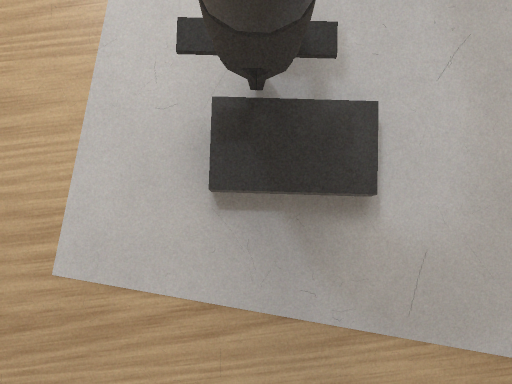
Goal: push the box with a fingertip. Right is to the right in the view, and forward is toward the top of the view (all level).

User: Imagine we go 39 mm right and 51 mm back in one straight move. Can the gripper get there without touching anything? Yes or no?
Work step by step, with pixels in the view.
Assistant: Path of the gripper's tip: (256, 76) to (307, 142)
Height above the table: 14 mm to 14 mm
After 12 mm, a finger hits the box at (266, 98).
Answer: No
